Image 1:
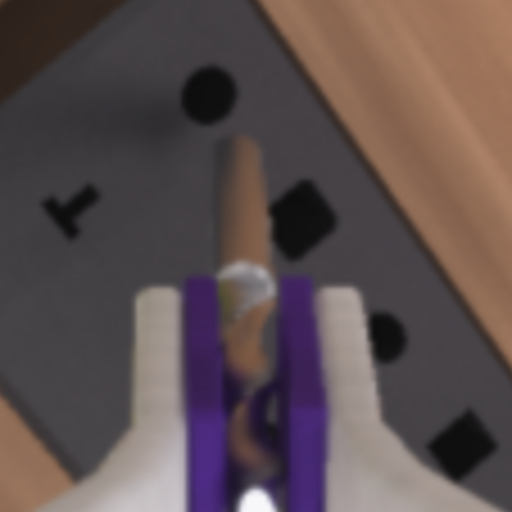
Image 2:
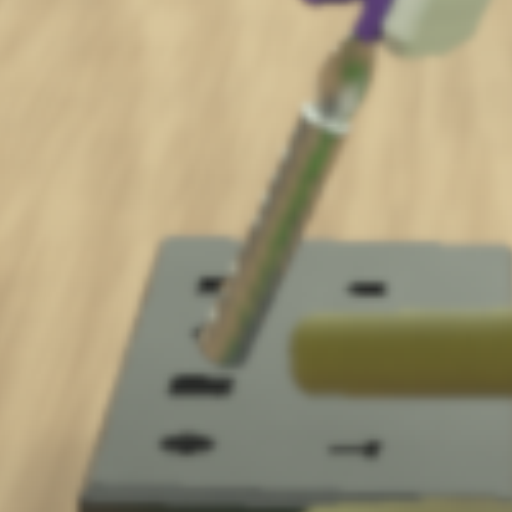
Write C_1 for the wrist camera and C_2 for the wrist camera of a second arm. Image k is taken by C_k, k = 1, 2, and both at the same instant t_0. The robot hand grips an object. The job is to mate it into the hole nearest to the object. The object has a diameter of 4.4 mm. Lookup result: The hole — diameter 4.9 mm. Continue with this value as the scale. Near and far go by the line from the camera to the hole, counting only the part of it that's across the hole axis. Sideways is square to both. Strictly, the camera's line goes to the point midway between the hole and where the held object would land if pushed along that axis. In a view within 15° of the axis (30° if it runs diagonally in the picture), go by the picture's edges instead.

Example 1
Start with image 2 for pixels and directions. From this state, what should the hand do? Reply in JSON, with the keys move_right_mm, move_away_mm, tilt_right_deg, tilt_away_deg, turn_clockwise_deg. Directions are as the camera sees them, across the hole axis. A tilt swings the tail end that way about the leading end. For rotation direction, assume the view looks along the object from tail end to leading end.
{"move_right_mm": -2.7, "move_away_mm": -2.3, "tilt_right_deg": -22, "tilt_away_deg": 7, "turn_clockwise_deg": 0}
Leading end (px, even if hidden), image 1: (234, 158)
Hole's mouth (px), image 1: (209, 95)
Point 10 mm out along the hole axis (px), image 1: (258, 122)
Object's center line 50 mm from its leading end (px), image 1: (256, 498)
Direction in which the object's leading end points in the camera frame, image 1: [0.00, -0.45, 0.90]
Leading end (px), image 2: (219, 357)
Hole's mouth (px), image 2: (187, 444)
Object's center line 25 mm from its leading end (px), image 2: (335, 99)
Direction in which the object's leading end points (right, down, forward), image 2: [-0.36, 0.83, 0.43]
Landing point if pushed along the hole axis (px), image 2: (219, 434)
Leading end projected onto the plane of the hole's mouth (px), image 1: (202, 138)
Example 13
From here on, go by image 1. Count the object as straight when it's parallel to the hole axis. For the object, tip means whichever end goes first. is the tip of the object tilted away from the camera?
yes
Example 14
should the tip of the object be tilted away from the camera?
no
